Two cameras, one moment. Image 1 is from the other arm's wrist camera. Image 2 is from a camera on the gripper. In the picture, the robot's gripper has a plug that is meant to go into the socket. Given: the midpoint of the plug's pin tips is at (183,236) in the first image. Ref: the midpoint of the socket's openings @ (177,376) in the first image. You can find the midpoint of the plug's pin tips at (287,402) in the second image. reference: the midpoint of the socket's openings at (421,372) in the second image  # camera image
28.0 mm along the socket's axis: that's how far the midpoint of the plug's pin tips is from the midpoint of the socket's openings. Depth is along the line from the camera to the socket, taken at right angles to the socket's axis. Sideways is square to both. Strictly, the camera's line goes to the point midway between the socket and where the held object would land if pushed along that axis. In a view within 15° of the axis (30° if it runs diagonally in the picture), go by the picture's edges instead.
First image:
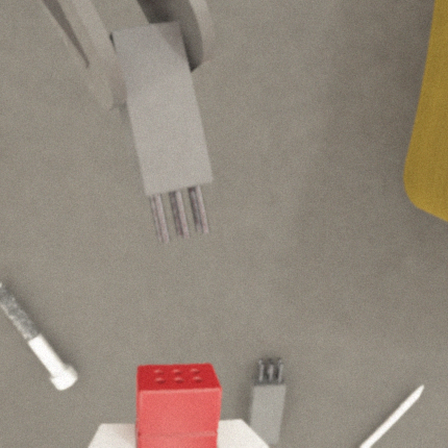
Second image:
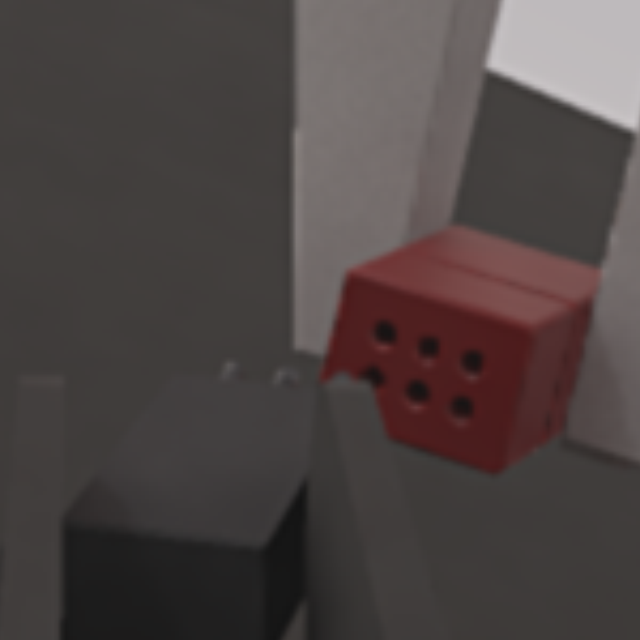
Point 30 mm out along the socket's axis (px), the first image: (181,221)
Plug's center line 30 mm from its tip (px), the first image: (147,63)
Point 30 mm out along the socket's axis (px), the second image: (264,455)
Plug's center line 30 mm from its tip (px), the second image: (184,563)
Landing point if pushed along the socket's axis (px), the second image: (432,329)
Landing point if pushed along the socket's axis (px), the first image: (179,384)
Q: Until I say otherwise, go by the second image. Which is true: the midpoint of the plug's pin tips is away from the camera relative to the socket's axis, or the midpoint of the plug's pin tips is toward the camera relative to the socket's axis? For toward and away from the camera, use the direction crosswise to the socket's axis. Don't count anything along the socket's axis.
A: Toward
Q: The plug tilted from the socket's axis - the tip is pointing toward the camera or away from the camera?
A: Away
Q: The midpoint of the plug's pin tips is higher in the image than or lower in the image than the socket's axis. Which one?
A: Higher
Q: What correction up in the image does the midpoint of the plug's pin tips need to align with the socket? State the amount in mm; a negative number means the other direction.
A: -2.3
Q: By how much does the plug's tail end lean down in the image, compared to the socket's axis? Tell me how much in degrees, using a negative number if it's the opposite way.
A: 11
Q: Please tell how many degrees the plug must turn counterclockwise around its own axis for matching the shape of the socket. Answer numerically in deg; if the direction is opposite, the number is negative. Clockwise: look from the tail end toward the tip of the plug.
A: -10
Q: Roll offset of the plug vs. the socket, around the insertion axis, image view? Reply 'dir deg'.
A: ccw 10
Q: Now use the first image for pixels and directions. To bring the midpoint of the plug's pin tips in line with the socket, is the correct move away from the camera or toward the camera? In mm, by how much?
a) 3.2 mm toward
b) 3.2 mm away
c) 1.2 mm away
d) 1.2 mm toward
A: b
